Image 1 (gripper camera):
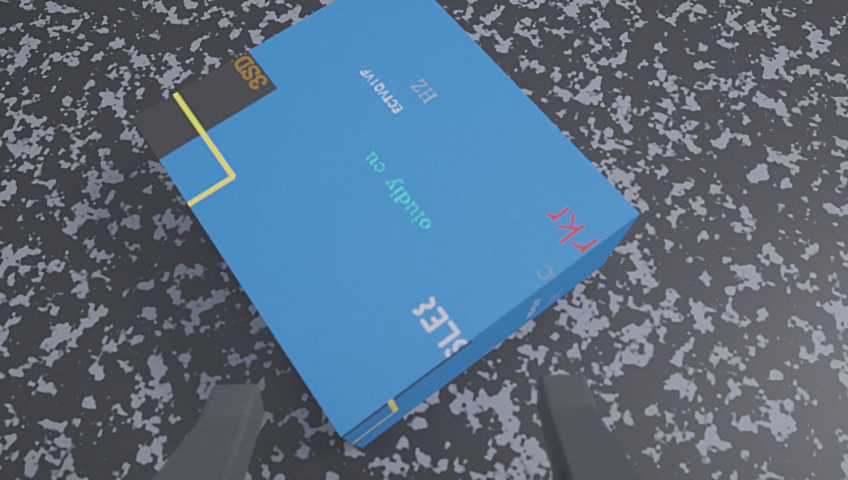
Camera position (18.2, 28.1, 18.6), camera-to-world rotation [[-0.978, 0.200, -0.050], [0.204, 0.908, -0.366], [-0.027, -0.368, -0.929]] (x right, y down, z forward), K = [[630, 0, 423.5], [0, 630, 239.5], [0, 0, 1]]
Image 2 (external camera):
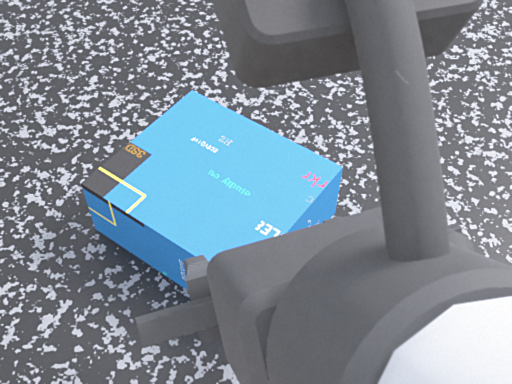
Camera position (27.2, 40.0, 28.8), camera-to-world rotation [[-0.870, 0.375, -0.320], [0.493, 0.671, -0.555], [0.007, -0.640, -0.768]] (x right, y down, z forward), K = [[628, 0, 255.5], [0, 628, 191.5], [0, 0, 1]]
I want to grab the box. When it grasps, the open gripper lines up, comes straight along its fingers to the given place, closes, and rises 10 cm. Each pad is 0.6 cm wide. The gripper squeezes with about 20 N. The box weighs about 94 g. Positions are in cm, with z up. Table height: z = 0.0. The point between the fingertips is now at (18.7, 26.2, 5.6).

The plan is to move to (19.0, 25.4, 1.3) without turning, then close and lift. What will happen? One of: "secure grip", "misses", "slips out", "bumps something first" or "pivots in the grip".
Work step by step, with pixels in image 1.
Open fingertips: (287, 393) and (494, 386)
Their height above the table: 1.3 cm
Way in: clear.
The fingers overlap it by 1.9 cm from their tips.
They meet a corner or a slope.
That's too steep for friction to hold.
Answer: slips out

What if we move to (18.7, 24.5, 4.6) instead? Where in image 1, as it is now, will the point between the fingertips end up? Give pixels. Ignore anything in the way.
(388, 328)

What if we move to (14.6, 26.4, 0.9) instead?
(555, 393)

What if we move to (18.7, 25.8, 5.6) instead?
(395, 376)

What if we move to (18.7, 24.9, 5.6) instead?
(387, 333)

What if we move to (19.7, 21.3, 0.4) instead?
(348, 267)
